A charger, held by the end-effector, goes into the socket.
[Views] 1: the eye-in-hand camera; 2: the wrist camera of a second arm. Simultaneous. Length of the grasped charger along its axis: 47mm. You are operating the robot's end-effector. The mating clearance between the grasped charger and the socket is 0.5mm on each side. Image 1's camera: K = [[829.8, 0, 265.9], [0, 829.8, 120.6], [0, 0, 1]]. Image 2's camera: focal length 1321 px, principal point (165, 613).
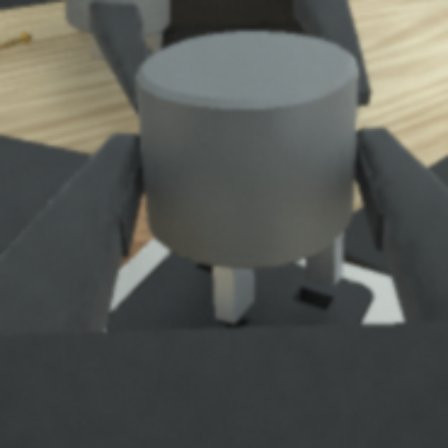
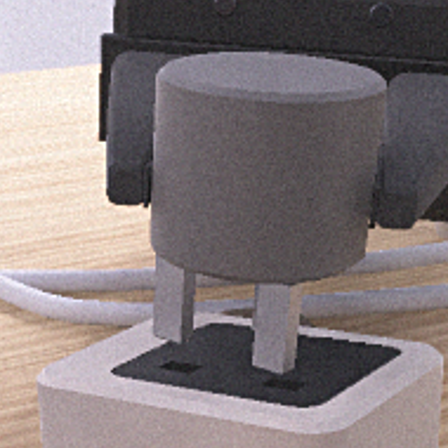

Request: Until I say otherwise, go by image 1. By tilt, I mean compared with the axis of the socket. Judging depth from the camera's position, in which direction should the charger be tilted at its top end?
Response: Toward the camera's position

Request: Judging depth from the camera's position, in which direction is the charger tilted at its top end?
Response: Away from the camera's position

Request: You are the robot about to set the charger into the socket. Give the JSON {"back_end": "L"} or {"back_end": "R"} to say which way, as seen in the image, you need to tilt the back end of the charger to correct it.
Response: {"back_end": "R"}

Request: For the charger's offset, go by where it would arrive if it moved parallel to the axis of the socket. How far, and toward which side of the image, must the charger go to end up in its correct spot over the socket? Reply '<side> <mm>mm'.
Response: left 1.3mm

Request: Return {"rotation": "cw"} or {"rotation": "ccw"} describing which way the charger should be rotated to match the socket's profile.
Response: {"rotation": "ccw"}
